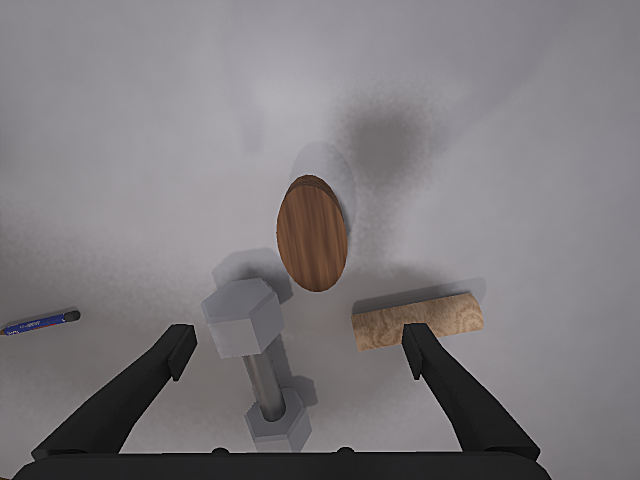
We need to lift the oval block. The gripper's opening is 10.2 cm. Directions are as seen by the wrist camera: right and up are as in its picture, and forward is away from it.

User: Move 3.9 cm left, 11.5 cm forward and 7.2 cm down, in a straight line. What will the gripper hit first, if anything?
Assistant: Nothing

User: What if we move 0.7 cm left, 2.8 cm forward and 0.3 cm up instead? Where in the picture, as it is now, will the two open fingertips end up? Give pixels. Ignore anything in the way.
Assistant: (203, 312) and (376, 312)

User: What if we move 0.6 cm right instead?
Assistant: (207, 334) and (414, 333)
